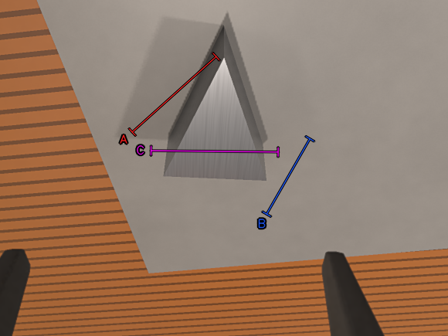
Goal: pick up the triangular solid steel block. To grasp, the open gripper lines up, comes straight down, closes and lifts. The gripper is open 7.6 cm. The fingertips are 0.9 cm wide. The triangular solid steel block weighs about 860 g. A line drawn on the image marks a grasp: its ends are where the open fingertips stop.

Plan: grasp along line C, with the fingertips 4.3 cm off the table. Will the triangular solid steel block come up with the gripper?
No
